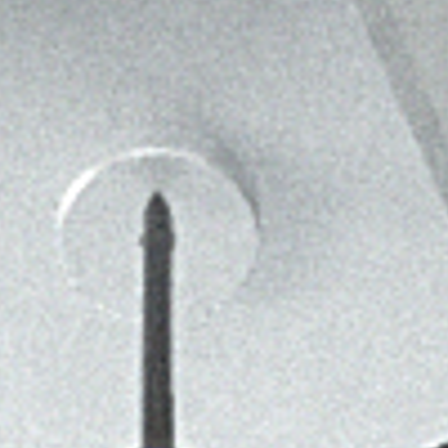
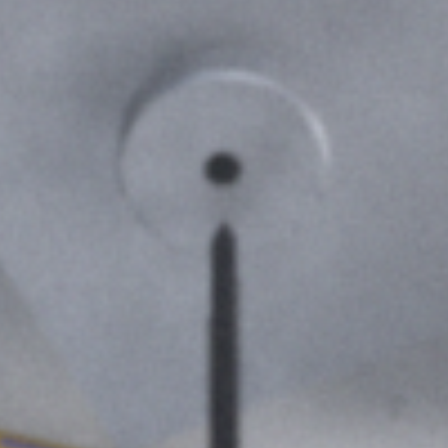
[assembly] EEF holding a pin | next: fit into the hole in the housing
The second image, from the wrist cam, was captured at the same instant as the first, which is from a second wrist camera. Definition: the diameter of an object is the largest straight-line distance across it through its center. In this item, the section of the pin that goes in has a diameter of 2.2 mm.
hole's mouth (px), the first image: [158, 240]
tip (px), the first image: [157, 191]
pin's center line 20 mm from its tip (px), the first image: [157, 335]
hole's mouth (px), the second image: [222, 169]
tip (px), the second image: [224, 221]
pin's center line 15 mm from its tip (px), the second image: [224, 327]
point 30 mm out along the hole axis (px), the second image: [222, 396]
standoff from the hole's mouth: 0.1 mm
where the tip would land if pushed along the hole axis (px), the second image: [224, 220]
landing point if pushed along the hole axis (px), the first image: [157, 190]
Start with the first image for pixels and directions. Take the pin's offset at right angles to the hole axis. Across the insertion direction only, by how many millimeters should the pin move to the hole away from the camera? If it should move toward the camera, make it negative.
+4.7 mm
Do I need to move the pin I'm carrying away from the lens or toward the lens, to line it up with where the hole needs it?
I need to move it away from the lens.
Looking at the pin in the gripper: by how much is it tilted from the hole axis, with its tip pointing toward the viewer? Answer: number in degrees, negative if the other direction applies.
0.0
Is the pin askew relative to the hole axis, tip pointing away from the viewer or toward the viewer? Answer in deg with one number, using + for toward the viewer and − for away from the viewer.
0.0
